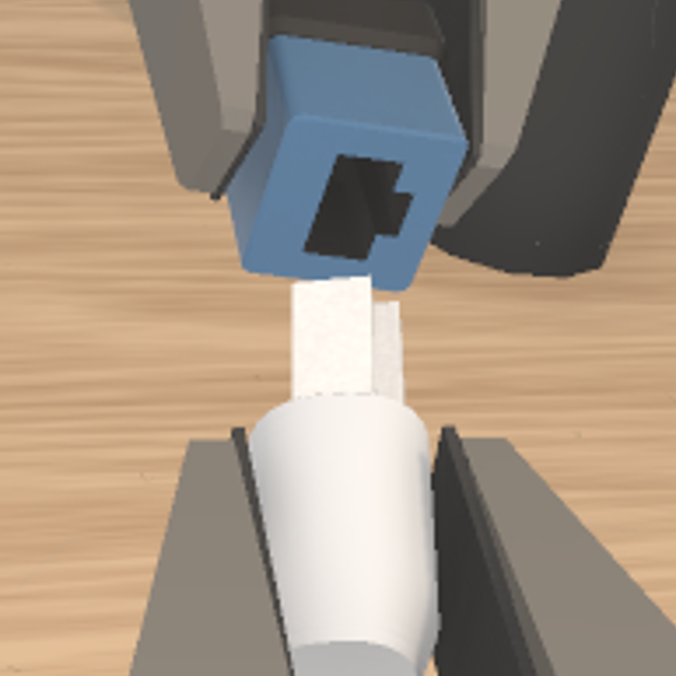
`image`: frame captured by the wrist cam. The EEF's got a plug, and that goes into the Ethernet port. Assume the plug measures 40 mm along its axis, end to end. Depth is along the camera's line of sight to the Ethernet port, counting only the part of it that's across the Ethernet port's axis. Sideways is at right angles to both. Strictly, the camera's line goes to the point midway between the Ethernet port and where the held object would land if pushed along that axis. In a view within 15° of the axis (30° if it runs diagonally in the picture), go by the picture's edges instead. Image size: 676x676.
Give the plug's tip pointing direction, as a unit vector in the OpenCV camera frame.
[0.14, -0.77, 0.63]
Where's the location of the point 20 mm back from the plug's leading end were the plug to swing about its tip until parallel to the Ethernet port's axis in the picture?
(375, 473)
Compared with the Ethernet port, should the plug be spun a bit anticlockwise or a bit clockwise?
clockwise
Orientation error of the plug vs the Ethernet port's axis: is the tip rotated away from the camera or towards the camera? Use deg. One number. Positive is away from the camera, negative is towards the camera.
-4
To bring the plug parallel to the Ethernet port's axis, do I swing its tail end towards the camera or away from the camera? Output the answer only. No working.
towards
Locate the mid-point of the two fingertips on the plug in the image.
(329, 500)
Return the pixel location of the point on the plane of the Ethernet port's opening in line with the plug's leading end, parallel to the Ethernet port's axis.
(294, 162)
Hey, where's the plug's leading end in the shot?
(336, 325)
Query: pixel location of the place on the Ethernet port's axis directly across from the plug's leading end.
(400, 373)
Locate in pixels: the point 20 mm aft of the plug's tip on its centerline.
(339, 493)
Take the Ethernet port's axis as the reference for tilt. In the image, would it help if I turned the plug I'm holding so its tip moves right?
No
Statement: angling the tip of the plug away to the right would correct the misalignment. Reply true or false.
false
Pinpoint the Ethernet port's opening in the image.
(352, 208)
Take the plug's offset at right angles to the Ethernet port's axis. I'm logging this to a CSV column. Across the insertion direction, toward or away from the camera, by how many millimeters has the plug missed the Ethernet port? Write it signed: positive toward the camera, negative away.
7.4
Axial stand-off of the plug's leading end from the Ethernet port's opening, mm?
26.9 mm
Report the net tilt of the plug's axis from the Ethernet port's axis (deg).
10
